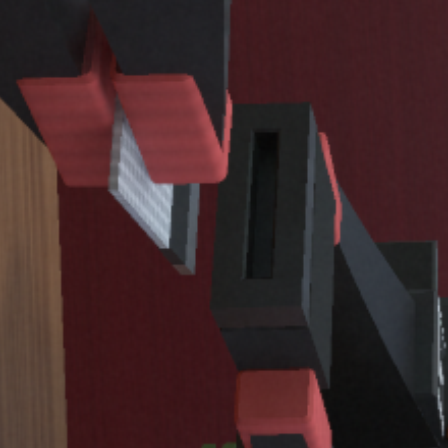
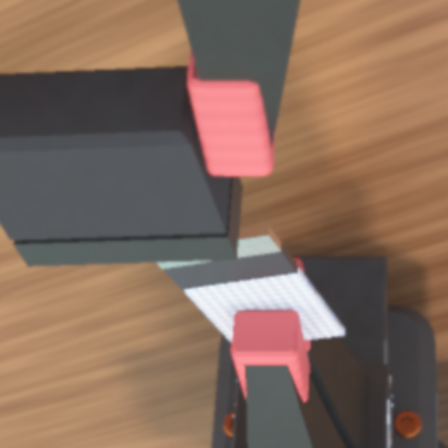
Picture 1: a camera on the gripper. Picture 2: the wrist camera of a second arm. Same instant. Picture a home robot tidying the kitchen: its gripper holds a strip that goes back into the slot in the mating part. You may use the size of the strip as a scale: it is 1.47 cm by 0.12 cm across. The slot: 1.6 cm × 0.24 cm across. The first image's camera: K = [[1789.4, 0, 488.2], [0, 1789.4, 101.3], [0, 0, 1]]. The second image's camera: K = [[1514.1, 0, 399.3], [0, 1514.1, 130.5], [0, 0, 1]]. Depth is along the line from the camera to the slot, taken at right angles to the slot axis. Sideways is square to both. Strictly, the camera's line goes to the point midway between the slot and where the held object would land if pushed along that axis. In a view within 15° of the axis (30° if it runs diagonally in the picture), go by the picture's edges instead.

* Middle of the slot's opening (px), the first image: (261, 202)
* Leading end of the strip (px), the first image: (192, 197)
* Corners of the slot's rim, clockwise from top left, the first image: (253, 131), (277, 130), (269, 275), (244, 276)
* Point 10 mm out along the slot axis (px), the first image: (245, 155)
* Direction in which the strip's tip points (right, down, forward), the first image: [0.04, 0.32, 0.95]
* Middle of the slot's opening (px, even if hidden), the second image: (136, 226)
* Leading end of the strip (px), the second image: (208, 240)
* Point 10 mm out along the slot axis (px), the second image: (157, 268)
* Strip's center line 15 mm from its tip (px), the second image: (254, 295)
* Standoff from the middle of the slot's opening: 11.7 mm
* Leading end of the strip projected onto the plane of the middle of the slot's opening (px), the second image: (186, 189)
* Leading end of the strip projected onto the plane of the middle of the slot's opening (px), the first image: (214, 249)
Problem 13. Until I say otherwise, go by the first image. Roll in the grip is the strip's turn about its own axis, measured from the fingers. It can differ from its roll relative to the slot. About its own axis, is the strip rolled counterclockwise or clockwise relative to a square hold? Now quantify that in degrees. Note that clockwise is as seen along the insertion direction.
Clockwise, 1.4°
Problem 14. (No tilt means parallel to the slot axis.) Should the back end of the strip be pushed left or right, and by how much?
Right, 4.1°
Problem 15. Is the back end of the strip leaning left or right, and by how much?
Left, 4.1°
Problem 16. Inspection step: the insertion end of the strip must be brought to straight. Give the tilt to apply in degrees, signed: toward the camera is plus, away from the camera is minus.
9.7°
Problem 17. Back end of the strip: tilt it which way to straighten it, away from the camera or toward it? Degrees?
Away from the camera, 9.7°
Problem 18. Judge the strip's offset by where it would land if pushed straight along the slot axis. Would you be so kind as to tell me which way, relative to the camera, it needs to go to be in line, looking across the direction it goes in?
Away from the camera
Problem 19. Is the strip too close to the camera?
Yes.
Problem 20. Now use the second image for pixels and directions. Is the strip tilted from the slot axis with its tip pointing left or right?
Left
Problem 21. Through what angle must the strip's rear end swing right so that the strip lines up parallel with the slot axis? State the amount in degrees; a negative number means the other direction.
-9.6
